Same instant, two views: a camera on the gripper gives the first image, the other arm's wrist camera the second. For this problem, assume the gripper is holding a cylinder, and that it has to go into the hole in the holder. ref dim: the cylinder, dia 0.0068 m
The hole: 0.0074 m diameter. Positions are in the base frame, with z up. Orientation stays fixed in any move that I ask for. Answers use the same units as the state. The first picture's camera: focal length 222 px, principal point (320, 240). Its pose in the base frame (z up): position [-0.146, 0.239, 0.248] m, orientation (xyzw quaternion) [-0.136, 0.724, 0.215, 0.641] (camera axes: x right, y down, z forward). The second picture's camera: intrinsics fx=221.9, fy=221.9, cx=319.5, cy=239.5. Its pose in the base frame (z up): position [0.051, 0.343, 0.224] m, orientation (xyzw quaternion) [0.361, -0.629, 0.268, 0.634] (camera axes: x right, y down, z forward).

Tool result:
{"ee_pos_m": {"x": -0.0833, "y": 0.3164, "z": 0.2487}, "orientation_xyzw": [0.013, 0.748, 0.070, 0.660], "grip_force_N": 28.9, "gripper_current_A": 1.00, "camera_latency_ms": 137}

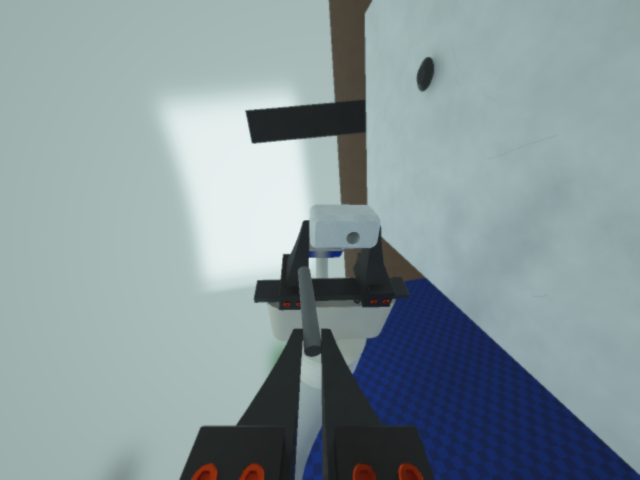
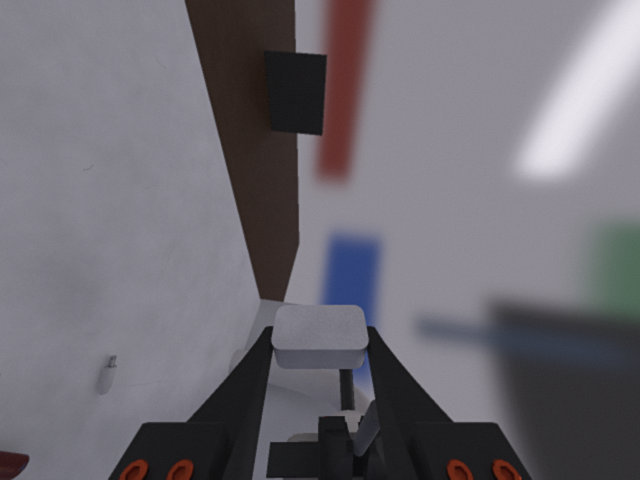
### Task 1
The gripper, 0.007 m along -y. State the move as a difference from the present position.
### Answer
{"x": 0.0000, "y": -0.0070, "z": 0.0000}
